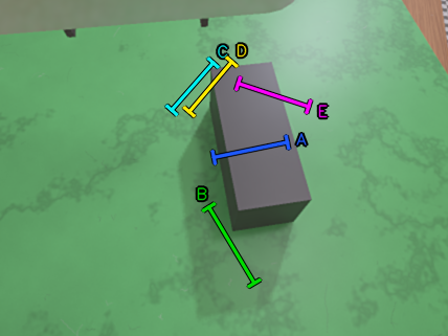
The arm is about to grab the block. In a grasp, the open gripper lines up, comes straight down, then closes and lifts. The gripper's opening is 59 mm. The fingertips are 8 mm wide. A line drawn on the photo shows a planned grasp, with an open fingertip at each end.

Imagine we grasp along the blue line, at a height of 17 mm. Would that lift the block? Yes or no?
Yes
